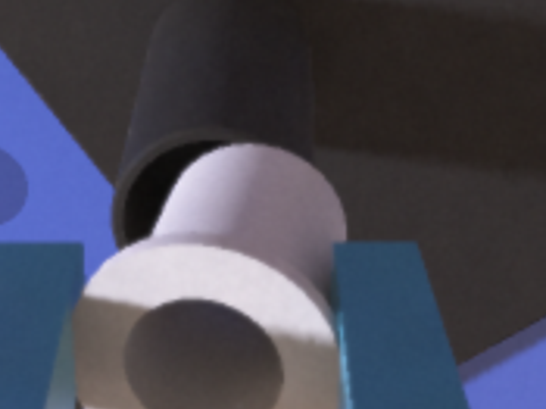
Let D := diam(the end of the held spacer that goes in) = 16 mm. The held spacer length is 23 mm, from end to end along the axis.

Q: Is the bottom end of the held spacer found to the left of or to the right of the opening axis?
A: right
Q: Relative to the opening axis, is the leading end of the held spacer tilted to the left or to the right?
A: right
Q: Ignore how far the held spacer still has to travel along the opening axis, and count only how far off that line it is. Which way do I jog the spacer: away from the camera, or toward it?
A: away
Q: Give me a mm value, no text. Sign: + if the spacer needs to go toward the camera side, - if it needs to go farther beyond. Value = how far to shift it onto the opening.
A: -4.1
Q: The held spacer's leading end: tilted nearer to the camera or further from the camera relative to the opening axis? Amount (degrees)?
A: 2.2° nearer
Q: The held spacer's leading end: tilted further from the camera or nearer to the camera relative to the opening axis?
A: nearer
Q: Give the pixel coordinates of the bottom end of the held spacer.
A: (256, 225)
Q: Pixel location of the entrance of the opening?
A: (212, 222)
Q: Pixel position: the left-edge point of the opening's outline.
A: (123, 215)
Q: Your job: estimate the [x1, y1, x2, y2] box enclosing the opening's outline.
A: [123, 140, 302, 300]
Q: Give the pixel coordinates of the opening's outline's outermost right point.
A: (301, 229)
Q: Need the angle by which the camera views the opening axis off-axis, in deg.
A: 27.0
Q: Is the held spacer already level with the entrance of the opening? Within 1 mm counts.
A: no
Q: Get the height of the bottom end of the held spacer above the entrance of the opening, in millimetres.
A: 8.0
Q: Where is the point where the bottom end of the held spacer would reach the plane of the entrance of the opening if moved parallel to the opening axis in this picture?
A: (258, 186)
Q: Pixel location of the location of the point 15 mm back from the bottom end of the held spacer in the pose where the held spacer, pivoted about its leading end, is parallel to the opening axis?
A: (252, 310)
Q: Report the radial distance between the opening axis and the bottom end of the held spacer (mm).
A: 5.8
